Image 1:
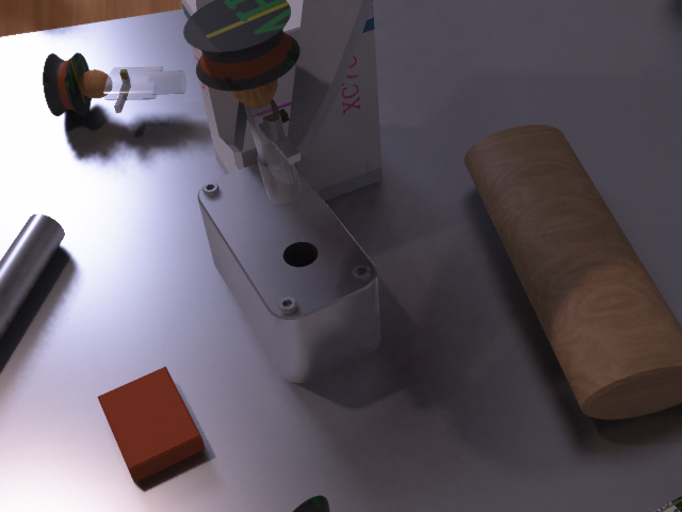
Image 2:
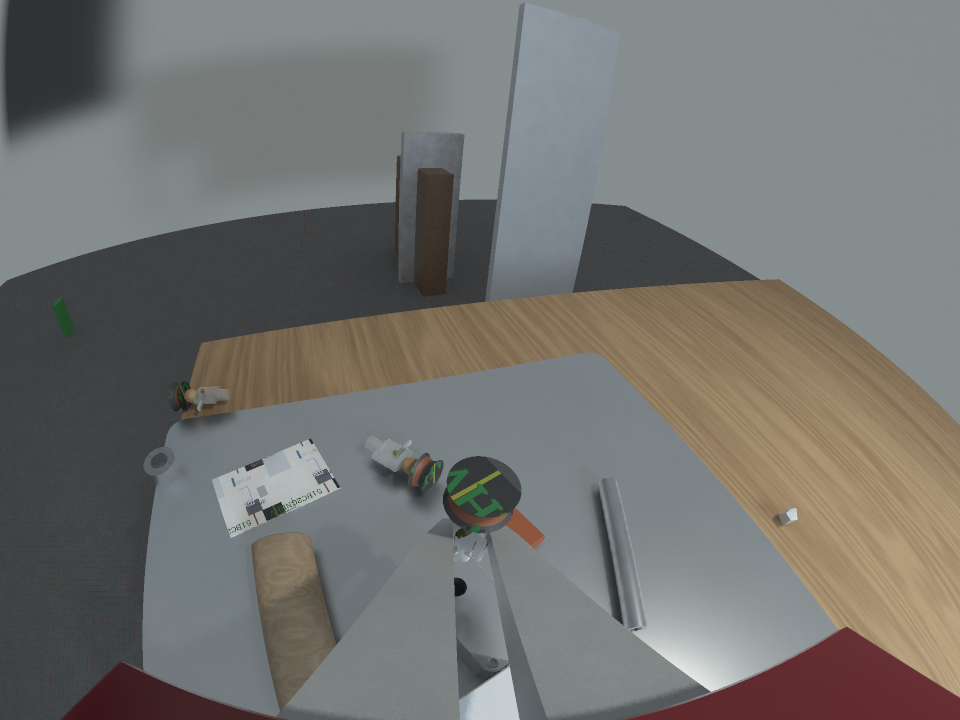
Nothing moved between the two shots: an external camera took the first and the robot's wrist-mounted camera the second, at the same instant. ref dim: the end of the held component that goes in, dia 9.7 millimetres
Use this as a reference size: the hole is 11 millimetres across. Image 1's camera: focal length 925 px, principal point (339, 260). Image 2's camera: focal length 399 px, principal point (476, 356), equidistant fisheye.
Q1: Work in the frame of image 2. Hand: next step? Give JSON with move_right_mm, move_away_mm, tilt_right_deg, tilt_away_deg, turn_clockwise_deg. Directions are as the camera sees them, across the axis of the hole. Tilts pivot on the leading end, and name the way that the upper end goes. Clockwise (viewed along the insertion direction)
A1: {"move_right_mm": 0.4, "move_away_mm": -5.1, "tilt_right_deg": -5, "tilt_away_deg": -1, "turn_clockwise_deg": 0}

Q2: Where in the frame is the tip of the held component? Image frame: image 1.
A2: (284, 192)

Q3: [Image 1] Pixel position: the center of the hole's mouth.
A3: (300, 254)

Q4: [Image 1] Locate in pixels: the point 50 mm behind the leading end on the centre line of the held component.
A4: (242, 40)

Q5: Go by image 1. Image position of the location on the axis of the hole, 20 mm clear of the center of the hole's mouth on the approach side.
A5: (293, 207)

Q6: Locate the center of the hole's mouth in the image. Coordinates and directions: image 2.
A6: (456, 586)

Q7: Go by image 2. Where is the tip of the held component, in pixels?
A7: (460, 553)

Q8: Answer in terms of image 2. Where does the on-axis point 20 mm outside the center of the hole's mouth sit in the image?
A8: (458, 572)

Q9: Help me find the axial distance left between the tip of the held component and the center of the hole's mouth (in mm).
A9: 30.2 mm

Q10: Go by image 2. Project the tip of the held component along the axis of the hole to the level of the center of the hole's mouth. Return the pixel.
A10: (456, 578)

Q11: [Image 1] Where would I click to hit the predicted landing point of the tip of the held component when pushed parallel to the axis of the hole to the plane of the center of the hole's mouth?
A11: (296, 266)

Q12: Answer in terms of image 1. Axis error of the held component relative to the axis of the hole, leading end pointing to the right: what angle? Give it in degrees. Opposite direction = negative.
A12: 5.1

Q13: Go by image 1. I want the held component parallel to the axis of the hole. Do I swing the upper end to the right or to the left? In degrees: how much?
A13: right, 5.1°
